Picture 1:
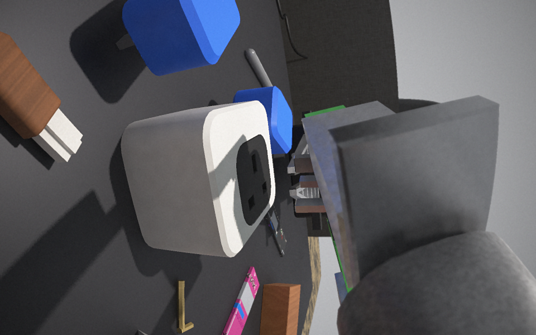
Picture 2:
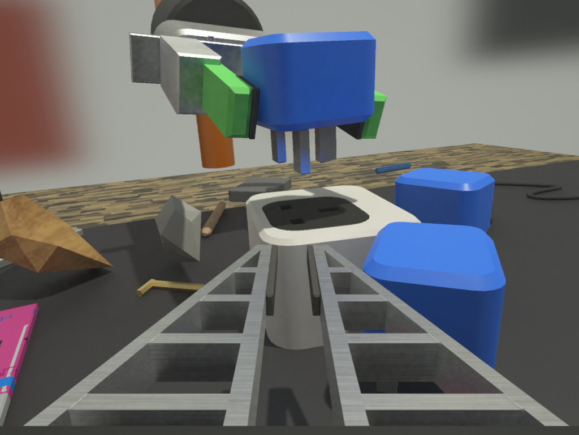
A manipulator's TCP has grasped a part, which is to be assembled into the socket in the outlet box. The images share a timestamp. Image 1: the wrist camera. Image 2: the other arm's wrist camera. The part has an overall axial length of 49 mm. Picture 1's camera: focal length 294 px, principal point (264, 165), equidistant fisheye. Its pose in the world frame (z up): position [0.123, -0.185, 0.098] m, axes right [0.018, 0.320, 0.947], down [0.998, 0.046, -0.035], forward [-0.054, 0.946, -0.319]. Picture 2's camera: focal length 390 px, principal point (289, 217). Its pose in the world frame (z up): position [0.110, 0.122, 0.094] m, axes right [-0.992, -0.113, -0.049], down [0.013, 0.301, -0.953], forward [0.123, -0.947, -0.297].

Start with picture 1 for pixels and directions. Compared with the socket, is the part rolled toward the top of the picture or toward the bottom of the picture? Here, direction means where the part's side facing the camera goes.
Down
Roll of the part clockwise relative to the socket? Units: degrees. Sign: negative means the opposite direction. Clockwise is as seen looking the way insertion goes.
-12.8
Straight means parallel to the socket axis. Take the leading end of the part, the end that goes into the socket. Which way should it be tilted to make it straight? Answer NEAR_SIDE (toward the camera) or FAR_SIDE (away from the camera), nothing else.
FAR_SIDE
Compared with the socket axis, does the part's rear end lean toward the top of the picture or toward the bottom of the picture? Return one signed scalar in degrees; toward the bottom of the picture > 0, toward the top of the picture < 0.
-0.3
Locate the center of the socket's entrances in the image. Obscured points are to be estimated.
(256, 177)
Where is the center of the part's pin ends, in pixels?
(296, 177)
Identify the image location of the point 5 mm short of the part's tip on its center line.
(306, 176)
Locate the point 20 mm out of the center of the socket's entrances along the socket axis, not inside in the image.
(294, 176)
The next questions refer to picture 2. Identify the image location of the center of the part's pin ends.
(310, 163)
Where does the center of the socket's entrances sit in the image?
(312, 211)
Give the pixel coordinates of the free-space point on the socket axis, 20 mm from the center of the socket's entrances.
(311, 165)
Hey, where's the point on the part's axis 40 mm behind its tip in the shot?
(307, 61)
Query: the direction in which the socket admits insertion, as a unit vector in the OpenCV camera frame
[0.05, 0.95, 0.30]
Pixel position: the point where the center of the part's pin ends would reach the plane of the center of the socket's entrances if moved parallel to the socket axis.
(312, 211)
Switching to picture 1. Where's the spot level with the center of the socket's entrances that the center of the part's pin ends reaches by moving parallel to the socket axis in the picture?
(256, 178)
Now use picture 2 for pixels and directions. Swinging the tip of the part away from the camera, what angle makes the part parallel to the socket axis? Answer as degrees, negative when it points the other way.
-4.5
